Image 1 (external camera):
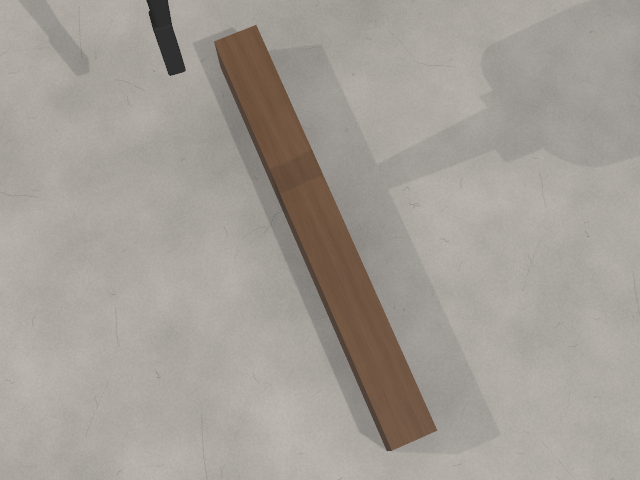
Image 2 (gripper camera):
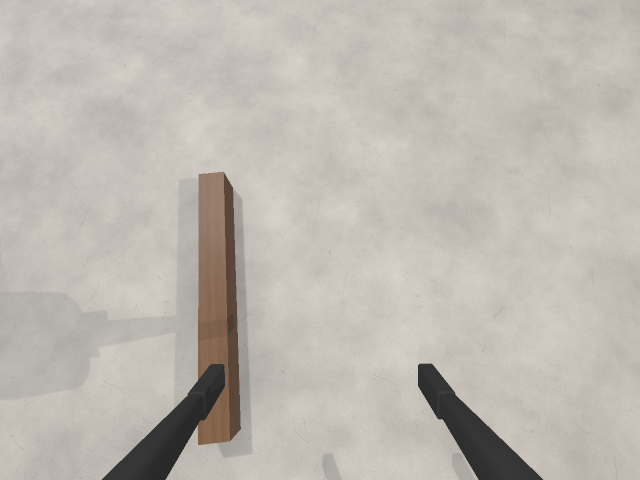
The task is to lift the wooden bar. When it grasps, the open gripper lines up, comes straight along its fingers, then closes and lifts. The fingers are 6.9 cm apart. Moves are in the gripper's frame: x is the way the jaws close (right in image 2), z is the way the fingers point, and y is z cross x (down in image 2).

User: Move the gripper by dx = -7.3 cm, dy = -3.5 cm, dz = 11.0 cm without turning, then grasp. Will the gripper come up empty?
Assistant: No

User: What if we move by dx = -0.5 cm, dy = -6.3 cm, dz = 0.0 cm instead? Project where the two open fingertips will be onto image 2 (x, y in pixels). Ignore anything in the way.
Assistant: [206, 198] and [404, 197]

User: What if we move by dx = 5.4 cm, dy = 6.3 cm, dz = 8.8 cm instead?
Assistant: [351, 407] and [459, 407]

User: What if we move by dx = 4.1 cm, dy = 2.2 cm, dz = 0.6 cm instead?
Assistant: [339, 422] and [520, 421]

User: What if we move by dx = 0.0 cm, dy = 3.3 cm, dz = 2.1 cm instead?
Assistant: [241, 427] and [401, 427]
